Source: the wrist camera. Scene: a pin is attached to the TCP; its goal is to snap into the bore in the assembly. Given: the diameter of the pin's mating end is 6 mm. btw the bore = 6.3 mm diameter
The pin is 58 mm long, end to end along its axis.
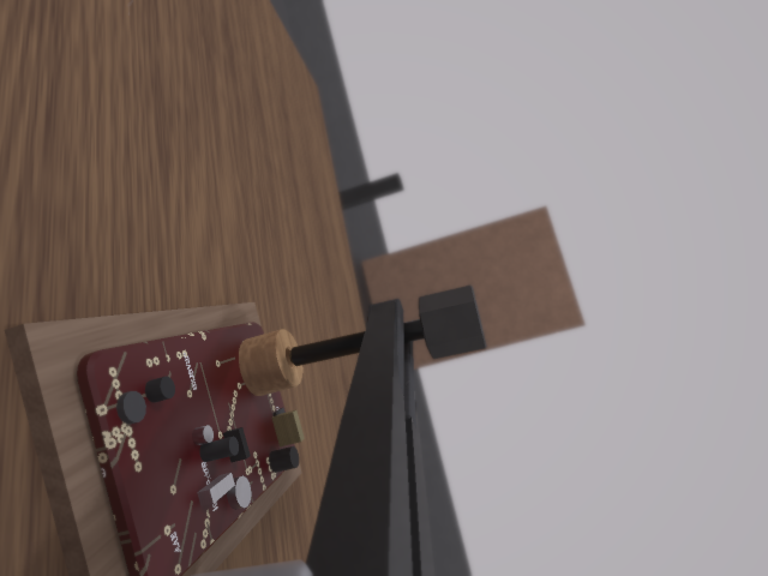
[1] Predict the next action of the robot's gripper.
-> Swing the pin's tail end 3° up in the image, pivoting on its tip. Shift the pin 6 mm farther from the camera. Then guide it straight in.
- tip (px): (292,357)
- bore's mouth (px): (290,357)
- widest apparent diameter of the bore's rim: 20 px
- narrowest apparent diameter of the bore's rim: 8 px
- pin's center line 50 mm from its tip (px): (451,322)
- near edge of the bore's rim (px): (286,358)
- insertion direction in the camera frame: [-0.95, 0.27, 0.18]
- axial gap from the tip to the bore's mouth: 3 mm
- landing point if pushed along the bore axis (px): (283,359)
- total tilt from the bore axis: 3°
